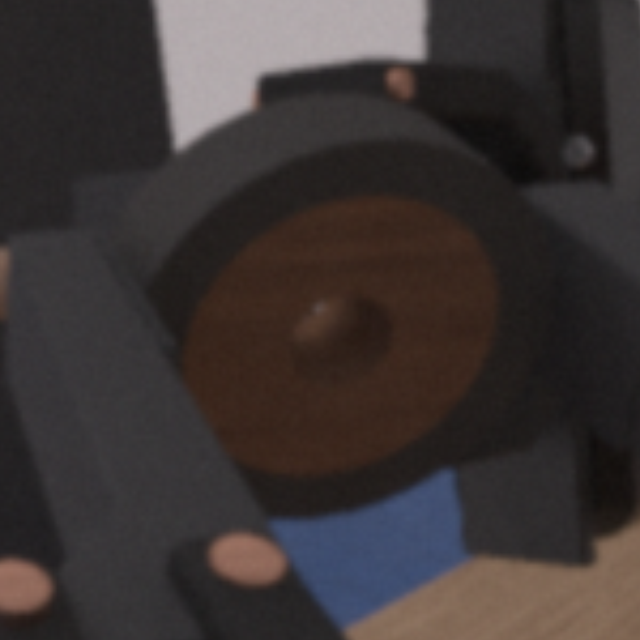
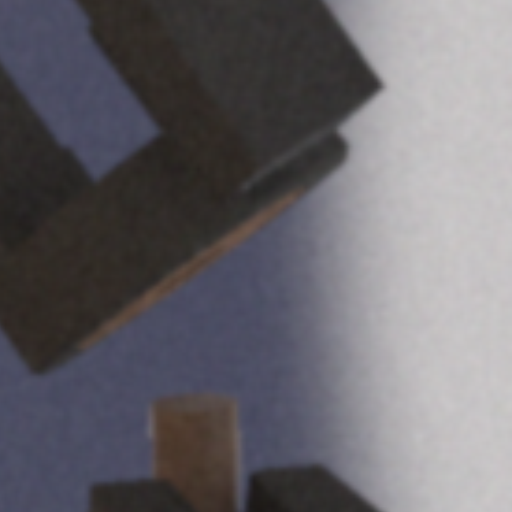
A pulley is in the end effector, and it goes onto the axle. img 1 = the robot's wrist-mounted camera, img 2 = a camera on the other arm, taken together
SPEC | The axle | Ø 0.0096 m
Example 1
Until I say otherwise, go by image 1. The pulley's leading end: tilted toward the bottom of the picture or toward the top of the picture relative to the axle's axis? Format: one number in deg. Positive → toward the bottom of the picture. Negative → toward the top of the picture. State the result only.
-29

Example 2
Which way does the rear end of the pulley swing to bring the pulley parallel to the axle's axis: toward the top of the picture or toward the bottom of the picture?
up

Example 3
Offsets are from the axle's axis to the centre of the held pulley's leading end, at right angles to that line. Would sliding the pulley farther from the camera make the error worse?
No

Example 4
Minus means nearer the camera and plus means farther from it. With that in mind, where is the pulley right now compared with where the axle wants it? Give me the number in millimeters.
-4.7 mm

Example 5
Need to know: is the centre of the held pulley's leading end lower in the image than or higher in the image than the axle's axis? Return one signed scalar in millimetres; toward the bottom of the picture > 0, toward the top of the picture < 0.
-1.3

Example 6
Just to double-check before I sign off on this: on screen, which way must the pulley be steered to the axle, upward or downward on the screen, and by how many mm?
Downward, 1.3 mm

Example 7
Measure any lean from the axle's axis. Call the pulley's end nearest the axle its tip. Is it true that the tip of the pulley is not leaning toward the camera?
Yes

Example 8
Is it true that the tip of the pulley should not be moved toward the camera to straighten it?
No
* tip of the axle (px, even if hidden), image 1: [221, 292]
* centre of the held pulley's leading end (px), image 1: [290, 282]
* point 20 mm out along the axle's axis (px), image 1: [368, 297]
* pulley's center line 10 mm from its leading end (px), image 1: [332, 333]
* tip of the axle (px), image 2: [193, 402]
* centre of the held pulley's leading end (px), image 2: [188, 272]
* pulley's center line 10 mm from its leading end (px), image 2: [137, 202]
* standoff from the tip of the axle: 14.2 mm
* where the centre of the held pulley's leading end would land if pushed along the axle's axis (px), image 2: [190, 393]
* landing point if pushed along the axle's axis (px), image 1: [190, 279]
